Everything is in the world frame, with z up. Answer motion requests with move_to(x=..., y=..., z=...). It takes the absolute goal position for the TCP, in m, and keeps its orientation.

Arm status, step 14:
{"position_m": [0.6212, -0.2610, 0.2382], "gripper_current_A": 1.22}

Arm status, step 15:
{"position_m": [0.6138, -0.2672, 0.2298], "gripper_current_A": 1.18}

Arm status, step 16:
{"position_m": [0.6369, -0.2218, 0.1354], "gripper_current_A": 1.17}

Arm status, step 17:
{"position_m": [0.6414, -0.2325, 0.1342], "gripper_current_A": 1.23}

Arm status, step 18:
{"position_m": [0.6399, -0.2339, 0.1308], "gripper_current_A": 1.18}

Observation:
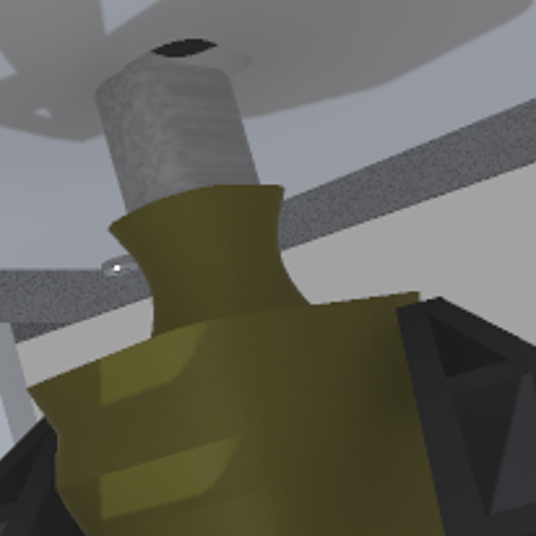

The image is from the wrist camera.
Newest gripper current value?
1.18 A
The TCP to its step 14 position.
move_to(x=0.6212, y=-0.2610, z=0.2382)
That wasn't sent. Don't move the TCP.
move_to(x=0.6399, y=-0.2339, z=0.1308)
